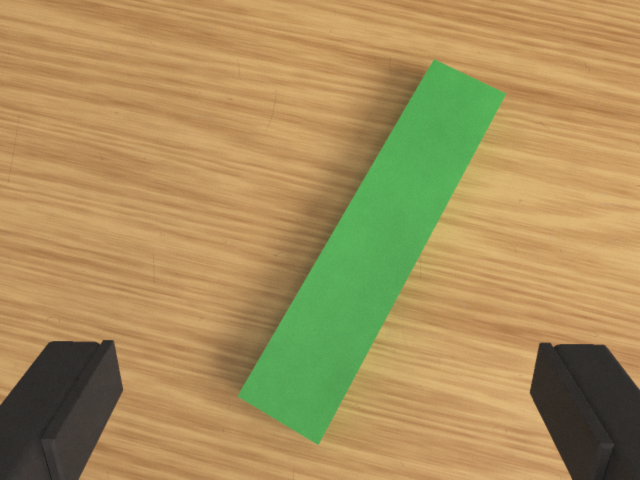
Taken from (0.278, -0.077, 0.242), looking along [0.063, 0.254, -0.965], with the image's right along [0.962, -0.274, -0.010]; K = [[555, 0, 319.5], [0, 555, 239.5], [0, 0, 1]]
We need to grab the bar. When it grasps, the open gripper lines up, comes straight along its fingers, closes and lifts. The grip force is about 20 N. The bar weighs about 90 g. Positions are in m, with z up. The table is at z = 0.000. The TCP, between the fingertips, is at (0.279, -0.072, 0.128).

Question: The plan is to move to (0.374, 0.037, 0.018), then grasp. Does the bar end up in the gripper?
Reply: No
